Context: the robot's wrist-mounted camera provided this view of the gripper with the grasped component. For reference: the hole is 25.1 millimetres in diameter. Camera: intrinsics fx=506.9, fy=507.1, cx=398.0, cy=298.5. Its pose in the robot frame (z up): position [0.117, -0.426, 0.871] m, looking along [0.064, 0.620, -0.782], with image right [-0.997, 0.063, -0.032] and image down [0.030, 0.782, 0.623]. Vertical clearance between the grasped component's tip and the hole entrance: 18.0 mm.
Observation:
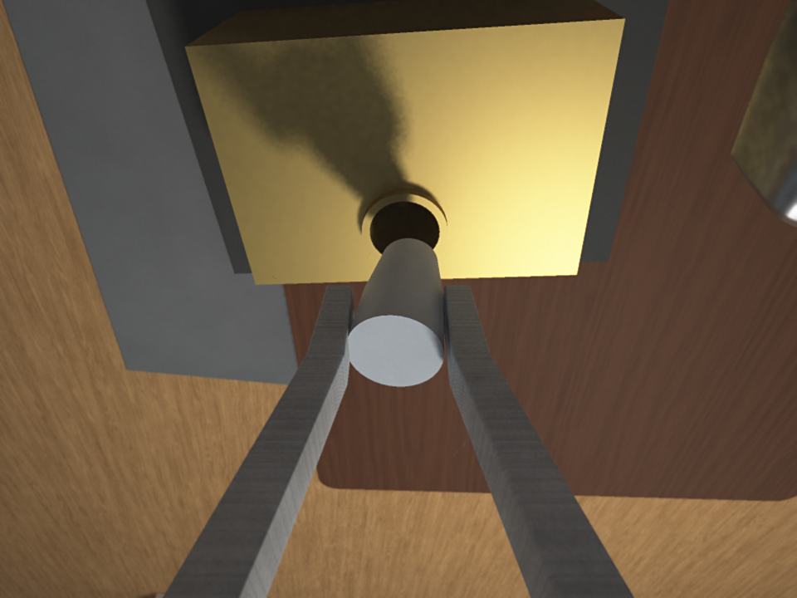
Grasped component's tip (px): [409, 262]
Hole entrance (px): [404, 233]
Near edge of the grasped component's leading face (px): [410, 238]
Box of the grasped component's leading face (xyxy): [381, 238, 437, 285]
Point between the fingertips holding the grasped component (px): [398, 301]
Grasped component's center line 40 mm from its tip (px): [395, 346]
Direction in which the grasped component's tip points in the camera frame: [0.11, -0.62, 0.78]
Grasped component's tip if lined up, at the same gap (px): [403, 261]
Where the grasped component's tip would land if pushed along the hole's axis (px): [410, 234]
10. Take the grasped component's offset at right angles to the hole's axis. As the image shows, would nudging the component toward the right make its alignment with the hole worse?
Yes
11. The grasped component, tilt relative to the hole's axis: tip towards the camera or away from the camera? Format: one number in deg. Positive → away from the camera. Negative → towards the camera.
0
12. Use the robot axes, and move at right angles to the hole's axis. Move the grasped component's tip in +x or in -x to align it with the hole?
+x
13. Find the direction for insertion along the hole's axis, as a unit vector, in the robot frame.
[0.00, 0.00, -1.00]
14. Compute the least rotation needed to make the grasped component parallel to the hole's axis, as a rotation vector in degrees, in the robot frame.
[0, -5, 0]
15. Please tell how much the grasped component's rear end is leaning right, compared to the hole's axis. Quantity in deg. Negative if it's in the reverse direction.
-5
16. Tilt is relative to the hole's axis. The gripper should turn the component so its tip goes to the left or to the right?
So the tip goes to the left.
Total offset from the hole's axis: 2.1 mm
